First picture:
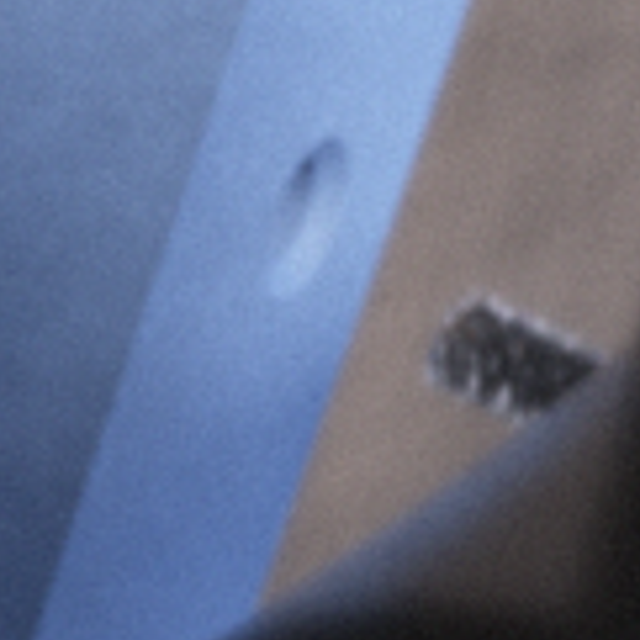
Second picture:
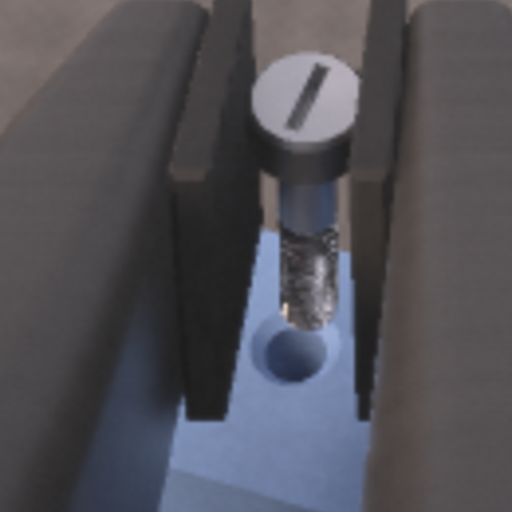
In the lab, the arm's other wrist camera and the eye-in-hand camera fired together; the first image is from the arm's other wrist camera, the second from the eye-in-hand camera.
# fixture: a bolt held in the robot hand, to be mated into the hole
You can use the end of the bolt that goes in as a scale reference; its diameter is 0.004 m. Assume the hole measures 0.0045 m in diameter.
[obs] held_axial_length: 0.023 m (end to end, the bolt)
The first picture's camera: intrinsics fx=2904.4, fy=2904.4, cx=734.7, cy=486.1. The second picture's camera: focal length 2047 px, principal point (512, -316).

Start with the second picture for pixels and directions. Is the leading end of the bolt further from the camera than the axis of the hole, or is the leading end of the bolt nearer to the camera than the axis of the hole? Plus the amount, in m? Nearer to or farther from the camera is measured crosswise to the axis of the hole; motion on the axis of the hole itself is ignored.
nearer, 0.002 m
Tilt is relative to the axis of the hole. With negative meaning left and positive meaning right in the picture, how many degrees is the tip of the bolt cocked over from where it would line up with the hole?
-2°
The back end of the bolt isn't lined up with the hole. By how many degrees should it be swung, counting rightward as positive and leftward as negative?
-2°
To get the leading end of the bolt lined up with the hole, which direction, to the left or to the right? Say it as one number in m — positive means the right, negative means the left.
-0.001
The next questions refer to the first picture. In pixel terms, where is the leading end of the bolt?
(453, 338)
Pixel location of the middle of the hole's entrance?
(307, 219)
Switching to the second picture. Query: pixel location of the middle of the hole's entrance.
(295, 346)
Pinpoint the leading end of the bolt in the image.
(308, 307)
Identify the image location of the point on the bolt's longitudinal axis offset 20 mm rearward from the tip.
(307, 126)
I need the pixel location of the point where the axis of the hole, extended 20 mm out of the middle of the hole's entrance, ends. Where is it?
(279, 168)
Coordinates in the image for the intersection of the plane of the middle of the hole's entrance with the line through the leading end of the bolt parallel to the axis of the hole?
(313, 368)
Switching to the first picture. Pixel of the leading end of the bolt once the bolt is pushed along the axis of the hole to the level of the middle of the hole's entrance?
(277, 267)
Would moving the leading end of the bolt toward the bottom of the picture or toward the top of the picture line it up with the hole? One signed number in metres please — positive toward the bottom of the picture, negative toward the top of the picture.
-0.002
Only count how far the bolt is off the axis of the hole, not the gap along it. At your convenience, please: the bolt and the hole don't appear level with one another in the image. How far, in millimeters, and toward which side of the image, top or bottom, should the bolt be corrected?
Toward the top, 2 mm
